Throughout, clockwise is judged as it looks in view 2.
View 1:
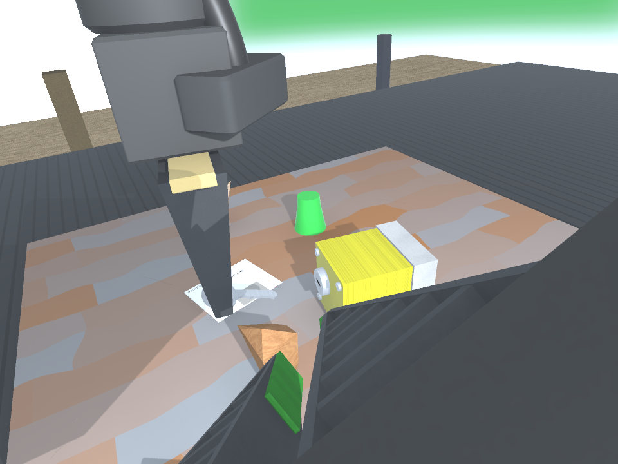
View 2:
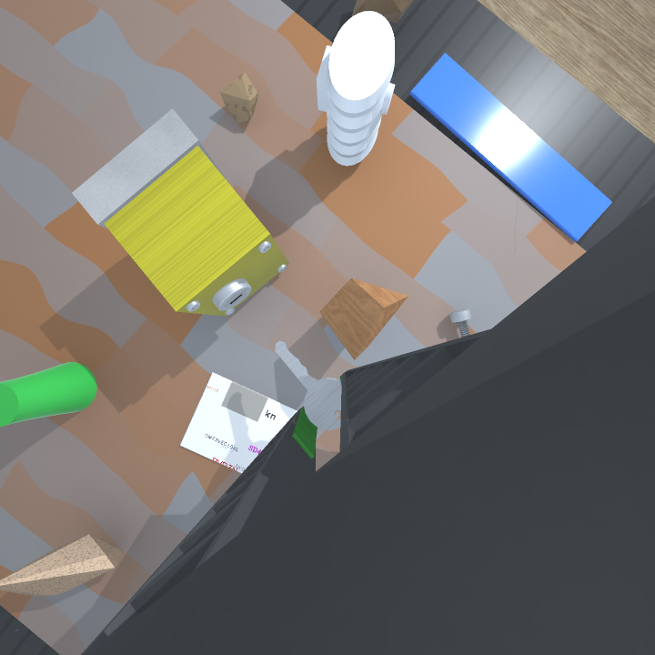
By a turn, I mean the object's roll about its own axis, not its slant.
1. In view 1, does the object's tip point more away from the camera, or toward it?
Away

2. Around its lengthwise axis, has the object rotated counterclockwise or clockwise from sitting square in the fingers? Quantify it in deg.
Clockwise, 11°
